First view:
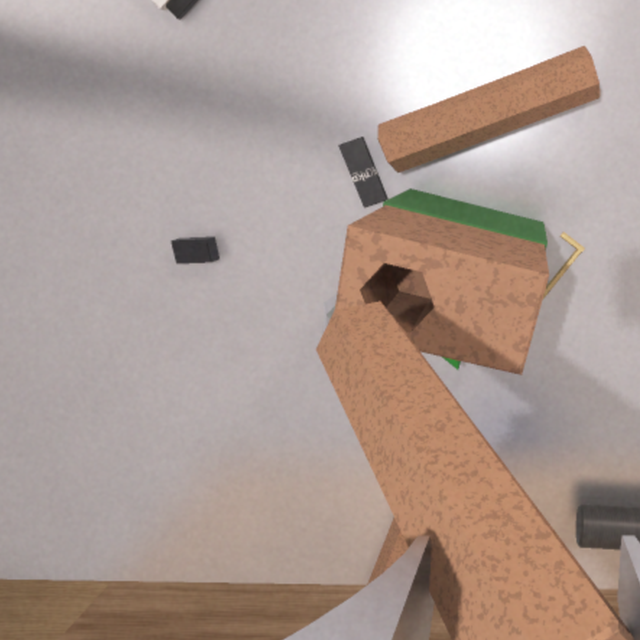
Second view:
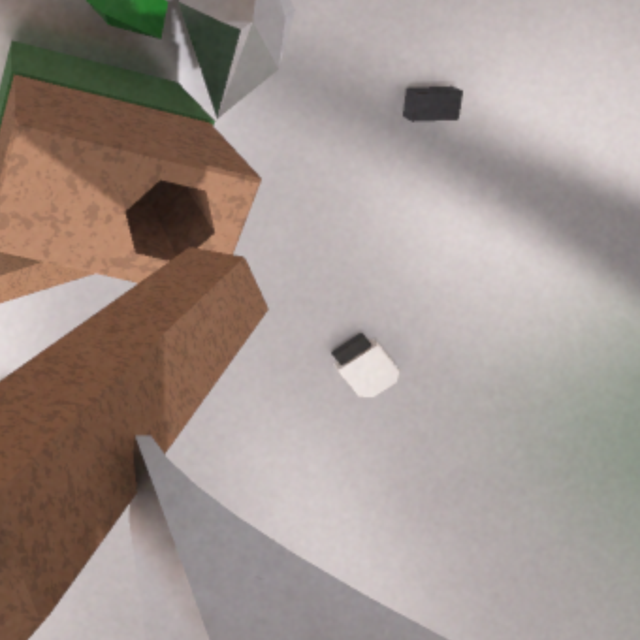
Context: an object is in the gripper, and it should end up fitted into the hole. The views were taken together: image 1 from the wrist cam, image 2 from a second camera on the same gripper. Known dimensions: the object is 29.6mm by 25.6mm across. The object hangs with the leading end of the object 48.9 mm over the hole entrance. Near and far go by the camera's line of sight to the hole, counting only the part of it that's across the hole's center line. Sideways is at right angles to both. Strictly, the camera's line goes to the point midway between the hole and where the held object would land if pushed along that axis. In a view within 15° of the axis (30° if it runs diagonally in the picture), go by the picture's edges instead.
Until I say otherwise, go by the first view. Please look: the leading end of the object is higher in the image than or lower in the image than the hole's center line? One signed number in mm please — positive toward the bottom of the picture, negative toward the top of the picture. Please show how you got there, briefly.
Tip at [360, 338], hole at [397, 298]
Gap along the axis ≈ 48.9 mm
Pushed straight in, it lands at [392, 297]
Its miss has a component of 1.0 px toward the top of the picture
Scale that way ≈ 2.3 px/mm
Offset = 1.0 / 2.3 = 0.4 mm
Answer: -0.4
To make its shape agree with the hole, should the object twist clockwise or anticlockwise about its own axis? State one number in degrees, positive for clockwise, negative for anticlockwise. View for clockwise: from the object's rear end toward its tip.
14
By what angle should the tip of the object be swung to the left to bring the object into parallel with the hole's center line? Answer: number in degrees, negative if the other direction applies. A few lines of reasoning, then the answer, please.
Tip at [360, 338]
50 mm back along its center line: [412, 423]
If it were straight, that would be at [306, 406]
The difference has a component of 95.5 px to the right
At about 3.82 px/mm, that's 95.5 / 3.82 = 25.0 mm
Its rear end leans asin(25.0 / 50) = 30° that way, so its tip points to the left
Answer: -30
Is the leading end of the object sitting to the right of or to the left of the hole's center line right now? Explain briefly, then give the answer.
Tip at [360, 338], hole at [397, 298]
Gap along the axis ≈ 48.9 mm
Pushed straight in, it lands at [392, 297]
Its miss has a component of 4.4 px to the left
Scale that way ≈ 2.39 px/mm
Offset = 4.4 / 2.39 = 1.8 mm
Answer: left
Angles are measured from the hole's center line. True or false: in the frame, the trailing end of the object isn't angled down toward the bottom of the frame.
False
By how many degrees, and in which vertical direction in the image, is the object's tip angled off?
11° up
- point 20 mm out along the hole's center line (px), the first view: [386, 313]
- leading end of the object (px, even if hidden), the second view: [213, 296]
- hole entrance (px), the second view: [170, 222]
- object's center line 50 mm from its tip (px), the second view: [152, 357]
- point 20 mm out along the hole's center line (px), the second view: [183, 248]
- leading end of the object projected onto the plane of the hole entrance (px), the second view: [175, 223]
